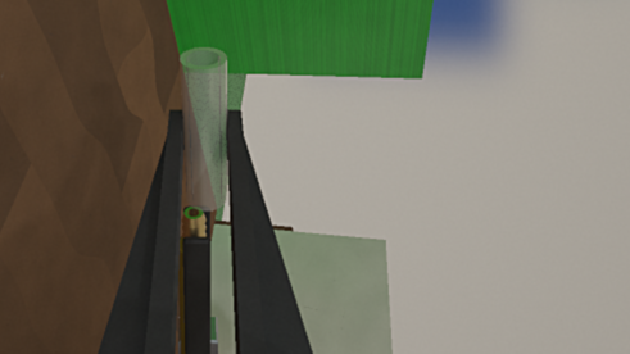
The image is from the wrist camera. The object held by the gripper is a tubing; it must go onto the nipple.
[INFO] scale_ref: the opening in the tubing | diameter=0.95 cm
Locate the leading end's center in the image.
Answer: (207, 196)
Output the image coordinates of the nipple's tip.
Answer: (193, 212)
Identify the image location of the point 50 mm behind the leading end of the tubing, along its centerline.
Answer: (203, 59)
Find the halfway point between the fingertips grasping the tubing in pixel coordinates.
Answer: (205, 118)
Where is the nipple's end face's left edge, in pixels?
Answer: (184, 212)
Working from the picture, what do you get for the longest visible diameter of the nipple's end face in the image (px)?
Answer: 19 px
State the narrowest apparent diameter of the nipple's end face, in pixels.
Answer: 13 px
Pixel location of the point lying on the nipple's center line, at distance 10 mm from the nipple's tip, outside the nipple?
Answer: (193, 191)
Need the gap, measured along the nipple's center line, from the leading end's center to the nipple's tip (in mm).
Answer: 27 mm
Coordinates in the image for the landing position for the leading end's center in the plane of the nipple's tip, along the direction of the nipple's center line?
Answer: (207, 260)
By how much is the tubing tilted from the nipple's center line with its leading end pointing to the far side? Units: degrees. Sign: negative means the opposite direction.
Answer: 1
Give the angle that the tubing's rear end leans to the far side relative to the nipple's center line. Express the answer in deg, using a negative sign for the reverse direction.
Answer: -1
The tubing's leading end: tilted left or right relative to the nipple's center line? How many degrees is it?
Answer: right, 1°
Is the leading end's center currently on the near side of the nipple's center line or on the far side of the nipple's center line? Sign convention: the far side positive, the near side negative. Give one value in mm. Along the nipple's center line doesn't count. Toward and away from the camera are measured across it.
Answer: -23
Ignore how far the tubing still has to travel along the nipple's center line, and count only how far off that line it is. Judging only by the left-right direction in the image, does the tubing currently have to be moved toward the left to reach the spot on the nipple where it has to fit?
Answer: Yes
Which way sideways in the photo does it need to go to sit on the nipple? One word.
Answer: left
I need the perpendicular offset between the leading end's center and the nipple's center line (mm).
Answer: 24 mm
